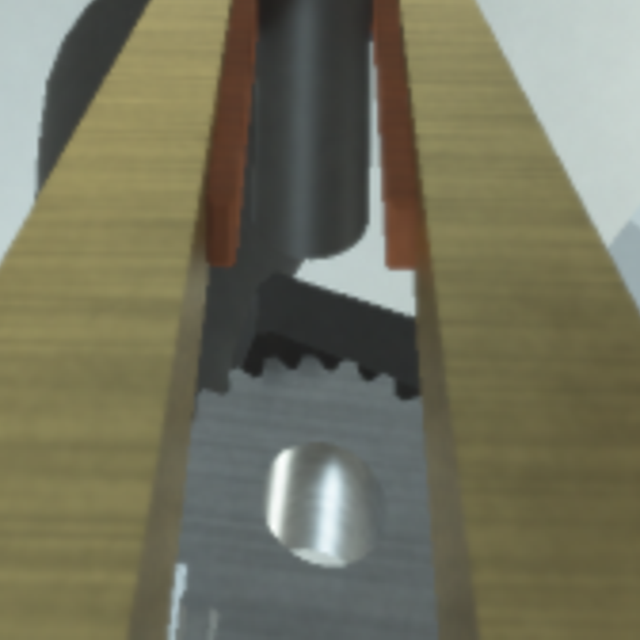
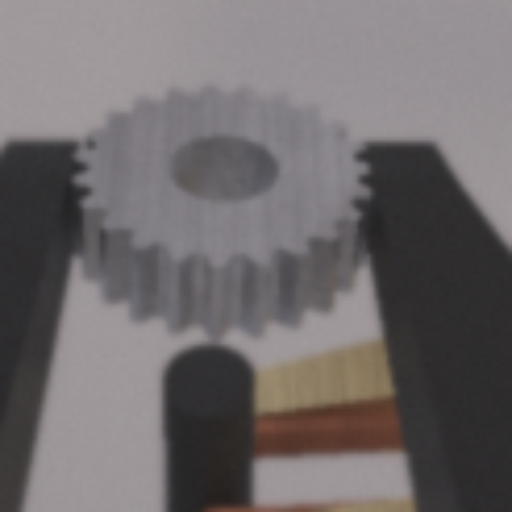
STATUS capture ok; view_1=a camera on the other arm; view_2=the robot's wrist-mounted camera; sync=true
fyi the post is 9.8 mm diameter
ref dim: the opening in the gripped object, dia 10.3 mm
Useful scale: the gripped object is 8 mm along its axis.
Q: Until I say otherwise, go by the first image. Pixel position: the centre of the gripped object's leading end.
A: (324, 500)
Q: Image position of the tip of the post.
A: (311, 213)
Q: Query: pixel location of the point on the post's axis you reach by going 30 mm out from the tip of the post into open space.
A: (304, 595)
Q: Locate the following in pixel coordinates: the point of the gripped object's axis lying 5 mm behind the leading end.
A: (317, 567)
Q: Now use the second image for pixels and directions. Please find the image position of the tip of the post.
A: (209, 379)
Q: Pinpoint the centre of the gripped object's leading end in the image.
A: (220, 239)
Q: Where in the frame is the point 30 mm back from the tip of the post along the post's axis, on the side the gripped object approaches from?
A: (208, 162)
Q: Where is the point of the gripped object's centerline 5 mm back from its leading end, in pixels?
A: (222, 198)
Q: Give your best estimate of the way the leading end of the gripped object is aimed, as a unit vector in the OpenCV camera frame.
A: [-0.06, 0.86, 0.51]
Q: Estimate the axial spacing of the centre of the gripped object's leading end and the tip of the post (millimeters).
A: 21.5 mm
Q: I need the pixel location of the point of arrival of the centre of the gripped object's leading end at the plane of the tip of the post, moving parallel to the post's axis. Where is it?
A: (220, 390)
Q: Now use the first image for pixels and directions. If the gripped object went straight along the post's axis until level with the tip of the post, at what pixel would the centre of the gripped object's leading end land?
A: (329, 224)
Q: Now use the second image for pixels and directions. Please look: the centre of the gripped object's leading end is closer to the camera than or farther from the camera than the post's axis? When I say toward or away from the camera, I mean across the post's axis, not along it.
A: closer
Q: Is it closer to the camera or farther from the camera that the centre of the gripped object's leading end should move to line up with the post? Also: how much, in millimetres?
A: farther, 1.5 mm
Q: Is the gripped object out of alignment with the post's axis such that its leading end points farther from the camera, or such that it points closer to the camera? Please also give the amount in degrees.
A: closer, 6°
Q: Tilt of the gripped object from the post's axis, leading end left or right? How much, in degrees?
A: left, 2°
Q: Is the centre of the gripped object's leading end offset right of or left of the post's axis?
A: right
